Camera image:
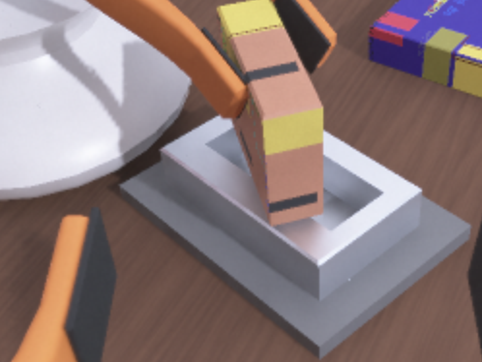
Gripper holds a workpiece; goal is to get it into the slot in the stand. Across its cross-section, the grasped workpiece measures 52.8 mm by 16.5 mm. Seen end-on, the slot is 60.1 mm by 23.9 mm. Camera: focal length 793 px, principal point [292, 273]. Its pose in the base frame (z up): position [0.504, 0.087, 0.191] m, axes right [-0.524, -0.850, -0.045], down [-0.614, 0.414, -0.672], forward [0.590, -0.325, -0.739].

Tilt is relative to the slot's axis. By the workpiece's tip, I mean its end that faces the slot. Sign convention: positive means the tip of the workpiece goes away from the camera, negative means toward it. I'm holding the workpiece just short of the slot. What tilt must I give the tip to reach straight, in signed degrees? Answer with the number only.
-4

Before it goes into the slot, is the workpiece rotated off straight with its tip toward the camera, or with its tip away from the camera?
It's rotated with its tip away from the camera.

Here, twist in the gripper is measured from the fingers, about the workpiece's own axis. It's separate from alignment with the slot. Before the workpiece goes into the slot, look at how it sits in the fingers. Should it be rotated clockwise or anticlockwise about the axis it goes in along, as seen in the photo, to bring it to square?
It should be rotated anticlockwise.

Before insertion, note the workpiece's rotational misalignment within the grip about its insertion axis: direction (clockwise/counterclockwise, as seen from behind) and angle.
Clockwise, 28°

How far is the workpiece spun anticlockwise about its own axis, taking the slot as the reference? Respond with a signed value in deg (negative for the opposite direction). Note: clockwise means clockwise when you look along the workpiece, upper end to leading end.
-27

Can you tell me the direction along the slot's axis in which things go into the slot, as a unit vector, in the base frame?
[0.00, 0.00, -1.00]

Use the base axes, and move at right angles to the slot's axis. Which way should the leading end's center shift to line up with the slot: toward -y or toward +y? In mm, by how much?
5 mm -y

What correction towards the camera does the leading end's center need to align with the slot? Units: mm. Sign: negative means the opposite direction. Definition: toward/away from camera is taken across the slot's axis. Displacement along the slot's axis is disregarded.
-1

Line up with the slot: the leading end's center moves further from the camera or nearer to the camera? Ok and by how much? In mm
1 mm further

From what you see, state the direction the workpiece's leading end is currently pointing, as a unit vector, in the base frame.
[0.07, -0.03, -1.00]

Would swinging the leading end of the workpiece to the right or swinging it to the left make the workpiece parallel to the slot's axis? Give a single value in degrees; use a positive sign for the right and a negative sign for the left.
1

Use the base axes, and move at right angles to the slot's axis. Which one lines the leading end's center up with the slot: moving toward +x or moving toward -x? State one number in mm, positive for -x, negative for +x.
2
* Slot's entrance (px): [291, 167]
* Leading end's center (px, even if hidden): [273, 163]
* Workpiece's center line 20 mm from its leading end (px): [270, 115]
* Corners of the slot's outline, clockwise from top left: [204, 144], [257, 113], [384, 192], [330, 231]
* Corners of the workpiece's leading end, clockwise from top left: [232, 118], [274, 109], [319, 214], [273, 225]
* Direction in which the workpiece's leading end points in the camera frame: [0.03, 0.61, 0.79]
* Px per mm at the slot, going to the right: 3.1
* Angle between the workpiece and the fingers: 62 degrees
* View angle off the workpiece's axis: 46 degrees
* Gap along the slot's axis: 3 mm
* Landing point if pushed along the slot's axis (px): [274, 170]
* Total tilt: 4 degrees
